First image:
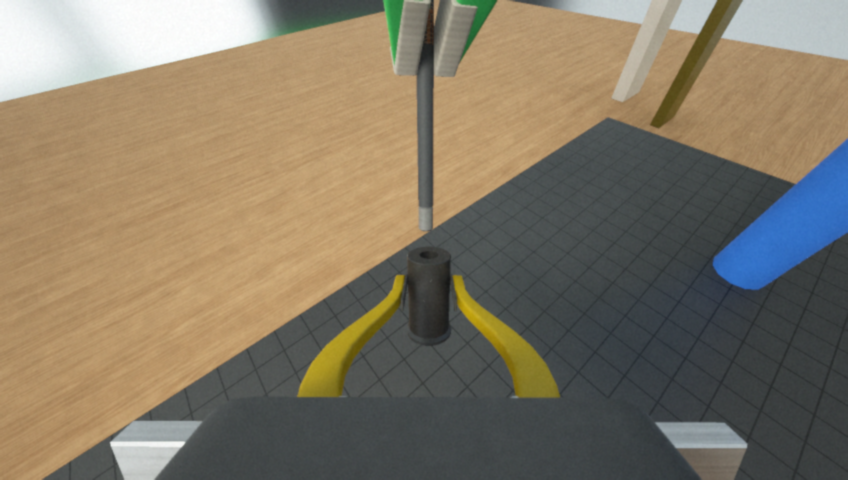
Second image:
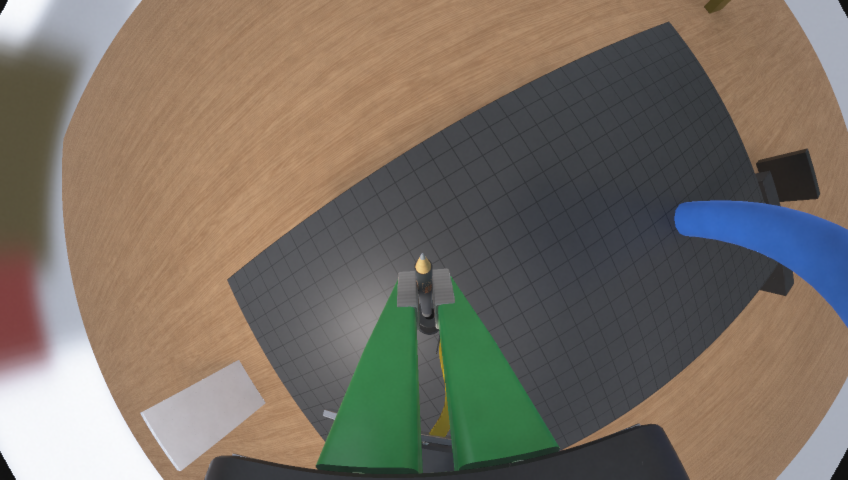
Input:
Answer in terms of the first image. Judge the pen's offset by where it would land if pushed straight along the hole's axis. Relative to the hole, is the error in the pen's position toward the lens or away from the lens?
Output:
Toward the lens
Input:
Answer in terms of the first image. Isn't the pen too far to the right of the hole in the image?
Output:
No
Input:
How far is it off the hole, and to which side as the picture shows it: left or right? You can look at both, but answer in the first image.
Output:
1.5 mm to the left
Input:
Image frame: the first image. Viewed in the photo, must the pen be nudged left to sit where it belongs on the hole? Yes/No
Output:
No
